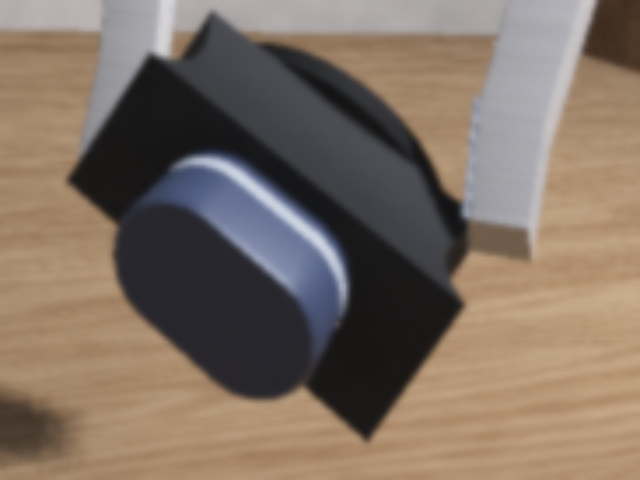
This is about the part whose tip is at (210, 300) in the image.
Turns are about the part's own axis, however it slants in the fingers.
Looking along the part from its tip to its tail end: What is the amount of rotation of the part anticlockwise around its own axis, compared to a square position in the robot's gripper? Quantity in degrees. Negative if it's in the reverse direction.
-32
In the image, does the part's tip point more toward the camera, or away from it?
Toward
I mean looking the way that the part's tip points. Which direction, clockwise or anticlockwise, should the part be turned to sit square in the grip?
Clockwise
